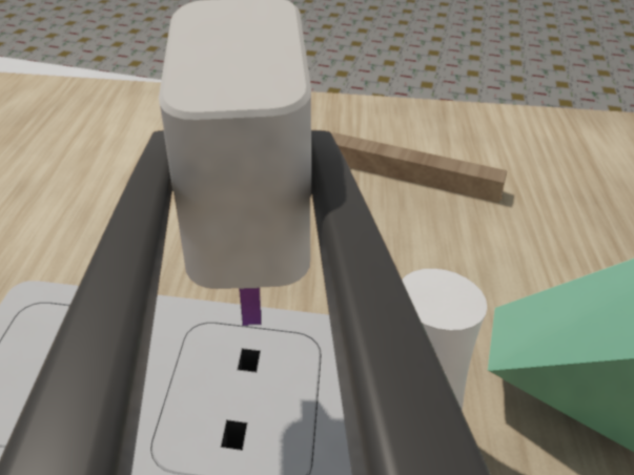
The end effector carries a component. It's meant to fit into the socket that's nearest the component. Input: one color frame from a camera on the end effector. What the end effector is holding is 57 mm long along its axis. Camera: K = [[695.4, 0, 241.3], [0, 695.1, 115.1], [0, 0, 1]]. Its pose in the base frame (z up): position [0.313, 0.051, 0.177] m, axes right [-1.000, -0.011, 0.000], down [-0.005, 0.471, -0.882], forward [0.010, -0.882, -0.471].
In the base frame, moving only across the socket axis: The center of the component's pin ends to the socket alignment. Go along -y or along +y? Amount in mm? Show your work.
Move right ≈ -1.9 mm, along [-1.00, 0.00, 0.00]
Move farther from the camera ≈ -0.8 mm, along [0.00, -1.00, 0.00]
y: -1.9 × 0.0 + -0.8 × -1.0 = 0.8 mm
Answer: +y, 0.8 mm
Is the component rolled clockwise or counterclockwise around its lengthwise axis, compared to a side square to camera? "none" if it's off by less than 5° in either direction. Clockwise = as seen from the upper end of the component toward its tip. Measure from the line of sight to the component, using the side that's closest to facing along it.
none
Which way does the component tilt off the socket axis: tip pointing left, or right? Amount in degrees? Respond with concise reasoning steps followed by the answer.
Tip at [251, 272]
50 mm back along its center line: [237, 80]
If it were straight, that would be at [252, 59]
The difference has a component of 15.5 px left
At about 5.61 px/mm, that's 15.5 / 5.61 = 2.8 mm
Its upper end leans asin(2.8 / 50) = 3° that way, so its tip points right
Answer: Right, 3°
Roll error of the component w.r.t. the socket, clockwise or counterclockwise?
Counterclockwise
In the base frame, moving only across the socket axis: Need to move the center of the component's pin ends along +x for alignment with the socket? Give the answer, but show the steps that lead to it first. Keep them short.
Move right ≈ -1.9 mm, along [-1.00, 0.00, 0.00]
Move farther from the camera ≈ -0.8 mm, along [0.00, -1.00, 0.00]
x: -1.9 × -1.0 + -0.8 × 0.0 = 1.9 mm
Answer: Yes
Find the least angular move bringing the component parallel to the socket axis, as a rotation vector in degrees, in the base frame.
[8, -3, 0]
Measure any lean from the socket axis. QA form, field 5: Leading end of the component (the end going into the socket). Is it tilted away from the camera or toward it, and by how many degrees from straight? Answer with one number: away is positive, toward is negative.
8°
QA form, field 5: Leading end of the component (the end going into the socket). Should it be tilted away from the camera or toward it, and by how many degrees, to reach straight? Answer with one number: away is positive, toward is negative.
-8°
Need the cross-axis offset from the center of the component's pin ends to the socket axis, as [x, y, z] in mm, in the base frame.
[1.9, 0.8, 0.0]
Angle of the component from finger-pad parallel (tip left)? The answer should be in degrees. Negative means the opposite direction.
-3
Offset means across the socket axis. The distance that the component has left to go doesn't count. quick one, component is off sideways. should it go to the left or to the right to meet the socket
to the left
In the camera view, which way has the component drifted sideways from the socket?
To the right
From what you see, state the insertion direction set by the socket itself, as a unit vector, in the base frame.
[0.00, 0.00, -1.00]
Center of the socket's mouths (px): [242, 395]
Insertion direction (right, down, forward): [0.00, 0.88, 0.47]
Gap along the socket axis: 37.6 mm
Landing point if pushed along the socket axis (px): [250, 392]
